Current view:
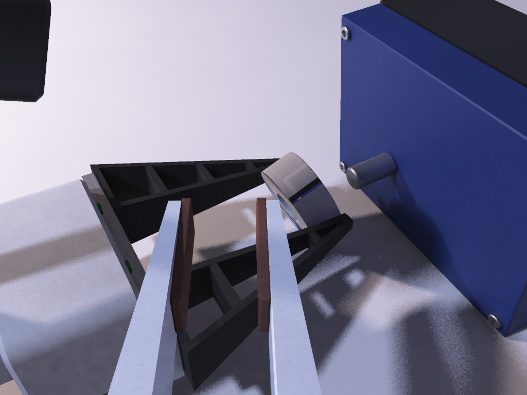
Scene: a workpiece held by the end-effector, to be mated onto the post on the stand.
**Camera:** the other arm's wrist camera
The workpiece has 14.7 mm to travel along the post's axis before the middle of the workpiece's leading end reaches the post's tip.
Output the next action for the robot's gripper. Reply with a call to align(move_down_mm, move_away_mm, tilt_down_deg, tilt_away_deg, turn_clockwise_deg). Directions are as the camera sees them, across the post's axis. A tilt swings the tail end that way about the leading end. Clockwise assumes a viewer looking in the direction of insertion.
align(2.8, -7.0, -13, -9, 0)
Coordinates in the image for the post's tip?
x=351, y=179
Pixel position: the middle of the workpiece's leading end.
x=314, y=187
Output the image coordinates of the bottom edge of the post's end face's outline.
x=355, y=188
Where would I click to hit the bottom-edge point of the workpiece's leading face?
x=340, y=223
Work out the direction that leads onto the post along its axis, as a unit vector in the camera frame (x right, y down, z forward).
[0.89, -0.37, 0.27]
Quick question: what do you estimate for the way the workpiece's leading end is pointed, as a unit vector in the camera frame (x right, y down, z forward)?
[0.81, -0.58, 0.11]
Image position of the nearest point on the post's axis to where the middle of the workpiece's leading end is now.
x=322, y=191
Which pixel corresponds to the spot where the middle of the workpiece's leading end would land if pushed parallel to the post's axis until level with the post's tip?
x=343, y=175
